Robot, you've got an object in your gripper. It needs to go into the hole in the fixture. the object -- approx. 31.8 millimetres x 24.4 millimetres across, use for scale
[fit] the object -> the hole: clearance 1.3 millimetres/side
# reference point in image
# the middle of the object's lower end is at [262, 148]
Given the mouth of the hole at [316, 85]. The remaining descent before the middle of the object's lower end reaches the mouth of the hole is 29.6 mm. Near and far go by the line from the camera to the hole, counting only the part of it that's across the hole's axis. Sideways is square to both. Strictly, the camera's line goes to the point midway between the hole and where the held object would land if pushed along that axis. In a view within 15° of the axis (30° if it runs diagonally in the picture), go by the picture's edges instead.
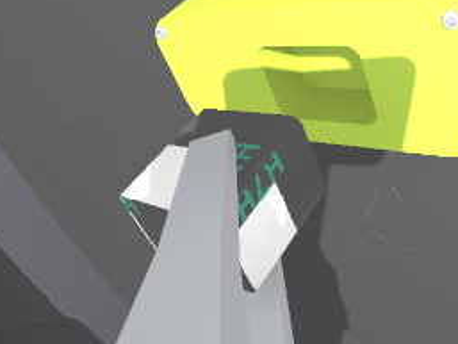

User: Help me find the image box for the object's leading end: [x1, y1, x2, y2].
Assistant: [198, 107, 328, 192]

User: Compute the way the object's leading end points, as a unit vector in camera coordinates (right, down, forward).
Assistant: [0.55, -0.62, 0.56]

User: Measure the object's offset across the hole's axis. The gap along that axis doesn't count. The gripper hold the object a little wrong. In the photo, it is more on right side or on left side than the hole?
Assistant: Left side

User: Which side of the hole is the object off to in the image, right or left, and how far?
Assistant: Left, 0.9 mm

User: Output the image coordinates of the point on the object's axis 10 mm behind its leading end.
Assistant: [240, 175]

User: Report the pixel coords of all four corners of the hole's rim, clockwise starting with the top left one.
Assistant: [253, 46], [356, 45], [379, 126], [282, 117]

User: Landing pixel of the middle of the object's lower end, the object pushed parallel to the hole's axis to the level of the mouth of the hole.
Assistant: [314, 81]

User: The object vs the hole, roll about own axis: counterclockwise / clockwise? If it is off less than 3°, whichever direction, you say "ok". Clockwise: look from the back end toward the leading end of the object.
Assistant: ok

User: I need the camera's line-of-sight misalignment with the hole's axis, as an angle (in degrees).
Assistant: 47°
